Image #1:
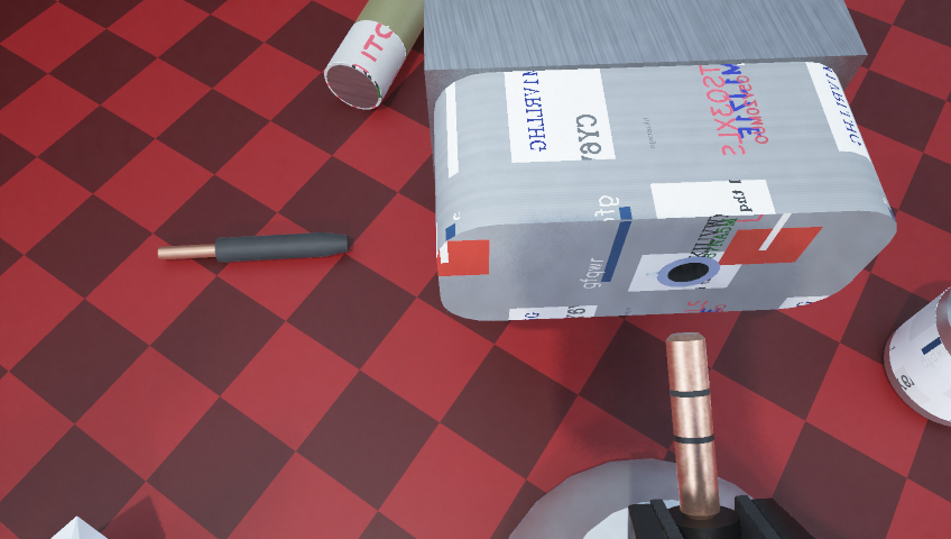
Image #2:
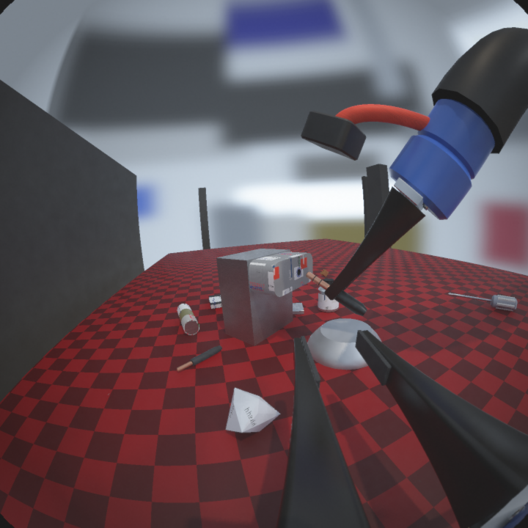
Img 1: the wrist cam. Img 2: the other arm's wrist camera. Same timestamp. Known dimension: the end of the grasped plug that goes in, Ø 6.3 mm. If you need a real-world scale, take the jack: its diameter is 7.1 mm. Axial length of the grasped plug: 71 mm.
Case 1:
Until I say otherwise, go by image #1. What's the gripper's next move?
Tilt the grasped plug's tail end 6.8° right and 27.2° towards the camera, pivoting on its leading end. Shift the grasped plug 3 mm right and 1 mm away from the camera. Then slide it straight in.
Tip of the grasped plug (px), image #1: (684, 333)
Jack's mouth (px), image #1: (688, 272)
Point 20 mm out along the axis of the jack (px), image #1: (712, 381)
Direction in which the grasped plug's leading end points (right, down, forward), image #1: [-0.08, -1.00, 0.02]
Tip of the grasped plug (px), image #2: (307, 273)
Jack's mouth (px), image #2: (298, 272)
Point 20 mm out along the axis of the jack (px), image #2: (315, 274)
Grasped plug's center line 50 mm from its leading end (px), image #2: (347, 300)
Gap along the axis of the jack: 12 mm
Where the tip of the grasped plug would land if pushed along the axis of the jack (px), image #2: (297, 272)
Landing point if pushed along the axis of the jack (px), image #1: (672, 272)
